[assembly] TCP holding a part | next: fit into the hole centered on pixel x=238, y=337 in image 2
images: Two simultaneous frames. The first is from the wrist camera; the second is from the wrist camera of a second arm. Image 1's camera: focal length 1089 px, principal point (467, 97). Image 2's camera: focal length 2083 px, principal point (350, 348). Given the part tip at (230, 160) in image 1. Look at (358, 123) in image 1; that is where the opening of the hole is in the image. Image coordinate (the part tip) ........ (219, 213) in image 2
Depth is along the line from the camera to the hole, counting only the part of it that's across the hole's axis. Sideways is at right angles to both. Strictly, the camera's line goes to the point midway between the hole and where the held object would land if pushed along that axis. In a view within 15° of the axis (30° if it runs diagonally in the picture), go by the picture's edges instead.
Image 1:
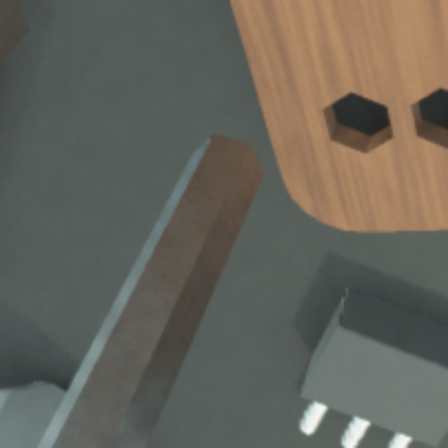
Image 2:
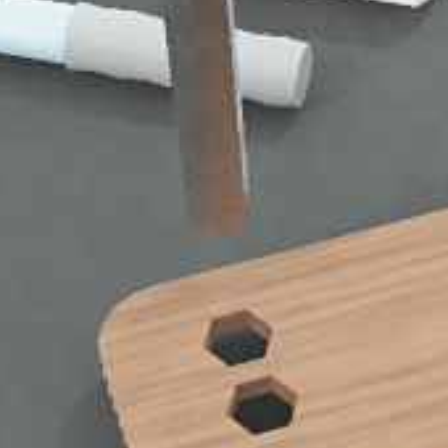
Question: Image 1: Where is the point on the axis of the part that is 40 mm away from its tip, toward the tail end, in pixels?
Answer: (110, 410)
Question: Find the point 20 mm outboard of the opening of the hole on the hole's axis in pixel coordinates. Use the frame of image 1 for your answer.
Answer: (325, 222)
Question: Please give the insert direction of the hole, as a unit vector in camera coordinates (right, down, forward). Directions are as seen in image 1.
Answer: [0.12, -0.57, 0.82]
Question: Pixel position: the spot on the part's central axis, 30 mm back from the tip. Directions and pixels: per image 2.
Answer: (203, 63)
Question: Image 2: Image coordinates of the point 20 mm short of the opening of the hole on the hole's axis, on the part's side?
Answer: (229, 247)
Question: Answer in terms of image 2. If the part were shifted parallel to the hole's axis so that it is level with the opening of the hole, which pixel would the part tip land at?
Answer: (224, 257)
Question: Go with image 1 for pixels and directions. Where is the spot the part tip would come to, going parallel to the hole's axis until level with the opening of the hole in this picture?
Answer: (251, 115)
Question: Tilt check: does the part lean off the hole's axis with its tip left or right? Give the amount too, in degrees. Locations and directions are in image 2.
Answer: 0°
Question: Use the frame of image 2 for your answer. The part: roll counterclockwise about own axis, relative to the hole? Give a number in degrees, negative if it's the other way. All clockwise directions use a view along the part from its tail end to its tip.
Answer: 9
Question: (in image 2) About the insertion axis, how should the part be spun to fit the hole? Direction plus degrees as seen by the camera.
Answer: CW 9°
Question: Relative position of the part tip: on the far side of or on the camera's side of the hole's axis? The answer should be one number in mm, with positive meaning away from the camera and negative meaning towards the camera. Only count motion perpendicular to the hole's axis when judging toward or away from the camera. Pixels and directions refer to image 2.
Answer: 14.6
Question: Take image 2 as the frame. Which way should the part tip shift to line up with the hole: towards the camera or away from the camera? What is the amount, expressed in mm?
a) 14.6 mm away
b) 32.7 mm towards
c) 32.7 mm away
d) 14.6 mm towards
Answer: d
